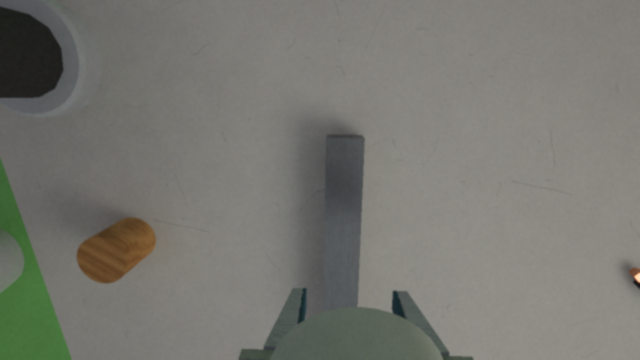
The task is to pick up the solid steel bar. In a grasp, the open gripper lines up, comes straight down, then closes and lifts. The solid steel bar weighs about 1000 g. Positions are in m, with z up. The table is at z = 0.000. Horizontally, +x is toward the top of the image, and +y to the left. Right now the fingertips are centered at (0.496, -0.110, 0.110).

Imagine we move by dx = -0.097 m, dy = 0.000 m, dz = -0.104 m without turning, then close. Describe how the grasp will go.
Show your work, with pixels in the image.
Open fingertips: (317, 324) and (367, 326)
Their height above the table: 0.006 m
Way in: clear.
The fingers overlap it by 0.019 m from their tips.
Width at the pads: 0.028 m
Once gripped, the pads press on it head-on.
Weight: about 1000 g
Center of mass: (341, 243), 0.083 m horizontally from the middle of where it's gripped
That's more twist than the pads can resist.
Answer: It swings in the fingers, since they grip too far from its center of mass.
